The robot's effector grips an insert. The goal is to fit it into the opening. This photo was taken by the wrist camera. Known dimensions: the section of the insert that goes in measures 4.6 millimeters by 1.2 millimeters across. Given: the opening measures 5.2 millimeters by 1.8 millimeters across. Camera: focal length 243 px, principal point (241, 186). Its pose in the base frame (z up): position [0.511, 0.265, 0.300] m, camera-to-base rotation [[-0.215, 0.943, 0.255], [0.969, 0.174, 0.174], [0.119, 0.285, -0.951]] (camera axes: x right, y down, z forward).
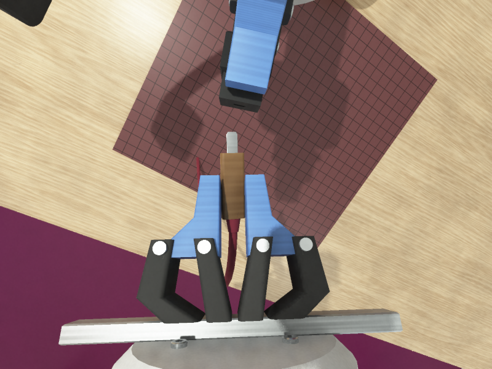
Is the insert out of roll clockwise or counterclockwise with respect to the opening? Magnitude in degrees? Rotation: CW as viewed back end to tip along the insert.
Hard to tell from this view: probably between 24° clockwise and 18° counterclockwise. I'd look again from closer, or from another side.
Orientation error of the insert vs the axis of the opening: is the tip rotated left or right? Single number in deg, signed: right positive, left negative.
-12
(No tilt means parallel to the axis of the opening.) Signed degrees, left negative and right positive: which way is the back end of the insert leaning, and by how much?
+12°
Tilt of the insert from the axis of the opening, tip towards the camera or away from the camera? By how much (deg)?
1° towards
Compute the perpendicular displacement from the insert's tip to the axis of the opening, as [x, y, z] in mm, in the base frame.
[-0.1, 1.0, 0.8]
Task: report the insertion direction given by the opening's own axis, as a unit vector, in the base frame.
[-0.99, 0.00, -0.17]
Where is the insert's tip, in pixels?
(231, 131)
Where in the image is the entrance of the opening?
(239, 105)
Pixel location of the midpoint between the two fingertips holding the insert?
(232, 181)
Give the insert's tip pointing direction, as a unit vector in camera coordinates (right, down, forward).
[-0.01, -0.99, -0.11]
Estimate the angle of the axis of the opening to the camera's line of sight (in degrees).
77
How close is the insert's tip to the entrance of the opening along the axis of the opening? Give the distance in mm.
11.0 mm
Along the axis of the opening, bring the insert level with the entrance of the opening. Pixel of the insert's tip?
(236, 105)
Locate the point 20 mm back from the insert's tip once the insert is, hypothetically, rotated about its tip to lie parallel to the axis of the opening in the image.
(222, 179)
